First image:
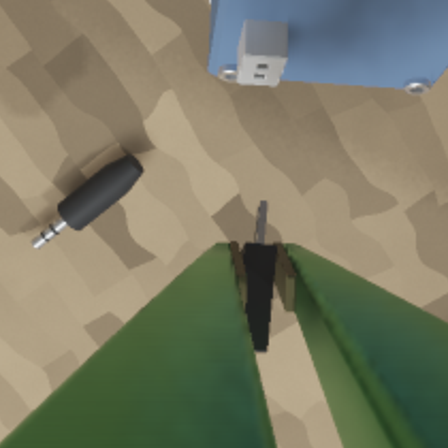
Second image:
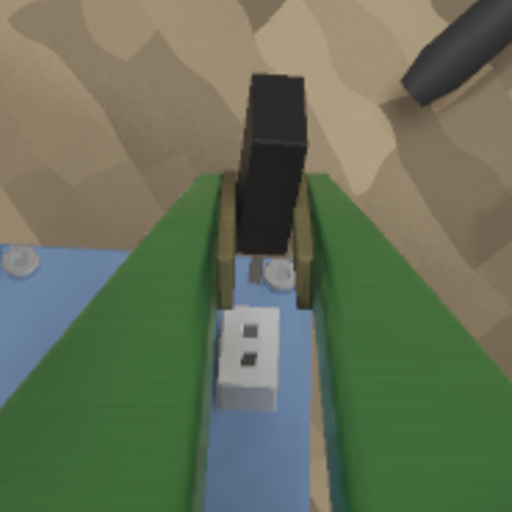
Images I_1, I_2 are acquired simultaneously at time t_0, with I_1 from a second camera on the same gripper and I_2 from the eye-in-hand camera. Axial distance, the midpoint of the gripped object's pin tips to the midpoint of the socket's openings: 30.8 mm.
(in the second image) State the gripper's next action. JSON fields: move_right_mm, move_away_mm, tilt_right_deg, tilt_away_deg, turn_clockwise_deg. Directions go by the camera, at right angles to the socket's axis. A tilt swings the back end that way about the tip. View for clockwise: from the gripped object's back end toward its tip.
{"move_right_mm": 0.2, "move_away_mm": 5.4, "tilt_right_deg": -3, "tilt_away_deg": -4, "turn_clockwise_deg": 2}

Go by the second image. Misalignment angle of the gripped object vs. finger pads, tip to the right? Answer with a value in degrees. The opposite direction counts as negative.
-6
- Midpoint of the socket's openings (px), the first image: (261, 72)
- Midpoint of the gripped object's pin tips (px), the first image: (262, 204)
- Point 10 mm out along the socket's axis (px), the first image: (260, 115)
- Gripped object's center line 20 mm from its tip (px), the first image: (252, 307)
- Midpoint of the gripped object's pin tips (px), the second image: (253, 263)
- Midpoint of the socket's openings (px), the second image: (249, 344)
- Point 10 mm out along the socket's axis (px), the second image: (251, 311)
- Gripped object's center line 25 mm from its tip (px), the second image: (275, 127)
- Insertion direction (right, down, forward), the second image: [-0.04, 0.62, 0.78]
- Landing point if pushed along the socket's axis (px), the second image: (246, 374)
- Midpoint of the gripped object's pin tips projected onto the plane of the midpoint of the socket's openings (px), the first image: (266, 61)
